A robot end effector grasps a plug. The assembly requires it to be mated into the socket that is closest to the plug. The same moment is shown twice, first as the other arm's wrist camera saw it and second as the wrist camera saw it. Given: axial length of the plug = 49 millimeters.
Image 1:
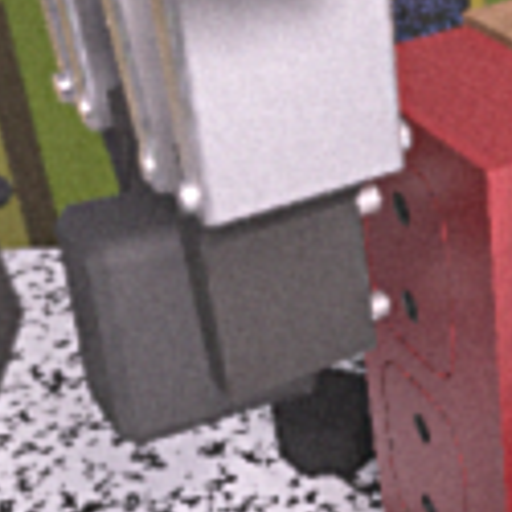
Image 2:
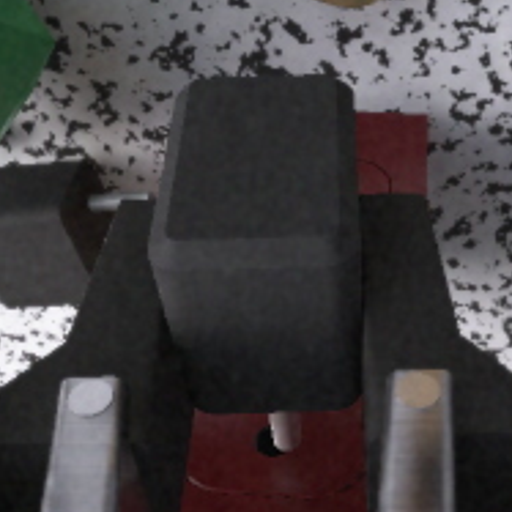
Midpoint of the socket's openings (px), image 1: (405, 258)
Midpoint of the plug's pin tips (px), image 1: (380, 251)
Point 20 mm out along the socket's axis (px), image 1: (296, 295)
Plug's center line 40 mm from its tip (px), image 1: (145, 313)
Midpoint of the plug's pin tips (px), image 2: (289, 387)
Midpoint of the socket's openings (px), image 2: (281, 392)
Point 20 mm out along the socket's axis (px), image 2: (273, 308)
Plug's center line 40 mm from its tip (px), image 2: (265, 205)
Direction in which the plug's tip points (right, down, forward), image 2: [0.02, 0.66, 0.75]
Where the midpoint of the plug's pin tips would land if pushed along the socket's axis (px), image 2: (290, 402)
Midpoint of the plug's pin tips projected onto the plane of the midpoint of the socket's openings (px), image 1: (400, 244)

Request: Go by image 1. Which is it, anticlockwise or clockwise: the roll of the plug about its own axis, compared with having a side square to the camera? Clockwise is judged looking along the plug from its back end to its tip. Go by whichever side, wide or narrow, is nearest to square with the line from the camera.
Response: Clockwise

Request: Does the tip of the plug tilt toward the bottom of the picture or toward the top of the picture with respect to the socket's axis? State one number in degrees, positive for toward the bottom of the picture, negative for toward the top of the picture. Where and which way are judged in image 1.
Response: 3

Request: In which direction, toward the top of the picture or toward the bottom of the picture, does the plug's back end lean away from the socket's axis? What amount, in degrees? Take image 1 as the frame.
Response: Up, 3°

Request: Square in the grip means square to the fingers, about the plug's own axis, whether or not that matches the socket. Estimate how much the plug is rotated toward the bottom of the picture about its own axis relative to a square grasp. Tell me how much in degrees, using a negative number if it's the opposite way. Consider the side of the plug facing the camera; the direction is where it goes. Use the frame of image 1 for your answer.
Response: 0

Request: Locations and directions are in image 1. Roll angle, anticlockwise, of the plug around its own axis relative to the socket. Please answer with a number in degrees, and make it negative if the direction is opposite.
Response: 6

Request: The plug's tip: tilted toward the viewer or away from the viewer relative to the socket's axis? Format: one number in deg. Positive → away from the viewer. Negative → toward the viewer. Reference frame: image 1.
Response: 2

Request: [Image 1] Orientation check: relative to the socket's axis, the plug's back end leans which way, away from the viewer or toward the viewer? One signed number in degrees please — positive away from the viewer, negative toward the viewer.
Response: -2

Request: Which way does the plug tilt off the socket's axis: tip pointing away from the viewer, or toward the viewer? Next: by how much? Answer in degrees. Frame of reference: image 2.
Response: Away, 4°

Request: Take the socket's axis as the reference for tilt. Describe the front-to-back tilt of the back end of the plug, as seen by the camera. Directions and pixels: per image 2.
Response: Leaning toward the camera
